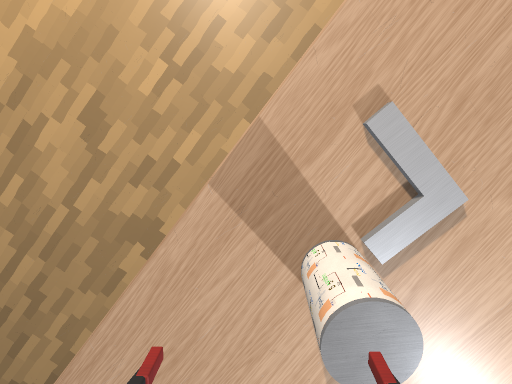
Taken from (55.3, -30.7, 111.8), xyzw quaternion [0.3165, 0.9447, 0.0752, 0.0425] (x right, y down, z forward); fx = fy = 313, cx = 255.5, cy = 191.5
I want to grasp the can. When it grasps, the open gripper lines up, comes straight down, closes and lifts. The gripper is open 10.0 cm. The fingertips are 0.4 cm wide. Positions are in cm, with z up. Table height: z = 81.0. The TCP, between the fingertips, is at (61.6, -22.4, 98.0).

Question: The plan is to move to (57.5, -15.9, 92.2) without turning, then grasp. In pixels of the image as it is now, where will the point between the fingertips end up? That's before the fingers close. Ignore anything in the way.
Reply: (370, 333)

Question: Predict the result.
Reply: It's held firmly, and lifts cleanly.
